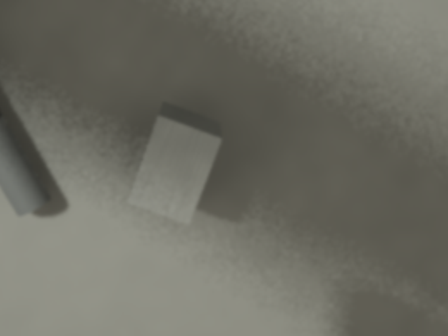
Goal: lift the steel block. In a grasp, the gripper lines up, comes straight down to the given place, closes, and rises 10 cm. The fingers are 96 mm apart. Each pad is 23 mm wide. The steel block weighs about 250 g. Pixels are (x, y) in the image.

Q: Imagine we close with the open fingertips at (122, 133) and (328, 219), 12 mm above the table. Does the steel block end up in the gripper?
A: Yes.
